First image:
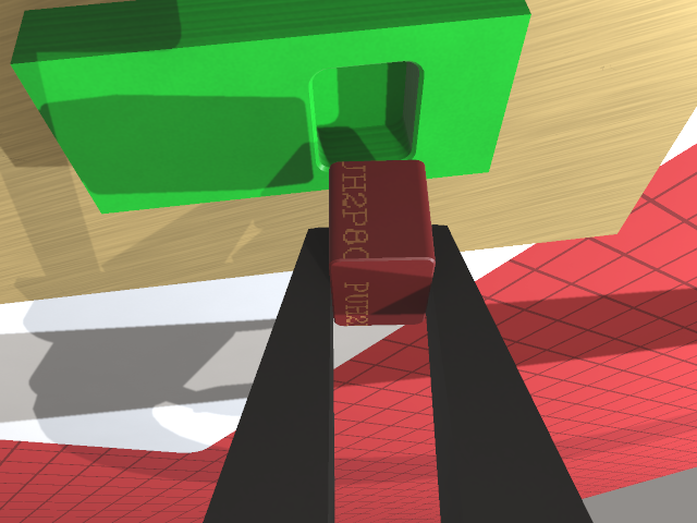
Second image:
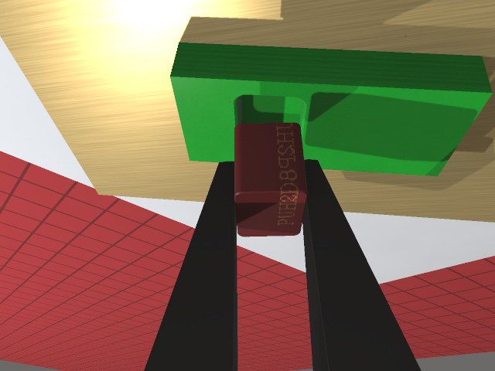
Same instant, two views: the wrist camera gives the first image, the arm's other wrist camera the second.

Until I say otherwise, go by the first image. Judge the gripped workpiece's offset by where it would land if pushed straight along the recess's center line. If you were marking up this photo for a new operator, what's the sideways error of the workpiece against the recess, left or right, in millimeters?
Left, 1.1 mm
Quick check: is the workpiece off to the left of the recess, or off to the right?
It's off to the left.
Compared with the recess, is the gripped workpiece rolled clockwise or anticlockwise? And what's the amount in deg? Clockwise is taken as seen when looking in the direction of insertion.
0°
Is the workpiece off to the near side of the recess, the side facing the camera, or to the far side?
far
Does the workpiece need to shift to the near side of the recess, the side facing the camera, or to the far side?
near
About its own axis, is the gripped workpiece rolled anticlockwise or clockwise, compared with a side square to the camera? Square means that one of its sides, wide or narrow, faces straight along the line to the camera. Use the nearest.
clockwise
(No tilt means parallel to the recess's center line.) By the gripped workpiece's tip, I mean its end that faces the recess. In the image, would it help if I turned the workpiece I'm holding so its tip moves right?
No
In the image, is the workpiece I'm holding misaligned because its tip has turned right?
Yes
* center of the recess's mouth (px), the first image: (366, 122)
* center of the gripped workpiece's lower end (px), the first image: (375, 201)
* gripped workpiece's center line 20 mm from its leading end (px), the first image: (380, 286)
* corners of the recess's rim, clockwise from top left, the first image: (311, 73), (421, 62), (411, 162), (320, 171)
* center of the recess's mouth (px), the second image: (269, 127)
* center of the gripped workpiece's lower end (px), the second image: (266, 150)
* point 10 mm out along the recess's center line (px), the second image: (267, 152)
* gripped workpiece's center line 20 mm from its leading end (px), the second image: (269, 209)
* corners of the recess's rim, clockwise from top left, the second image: (235, 95), (305, 99), (297, 154), (239, 150)
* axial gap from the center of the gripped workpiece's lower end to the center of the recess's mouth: 14.9 mm
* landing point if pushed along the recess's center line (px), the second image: (269, 112)
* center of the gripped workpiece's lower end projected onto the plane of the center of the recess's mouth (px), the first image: (366, 147)
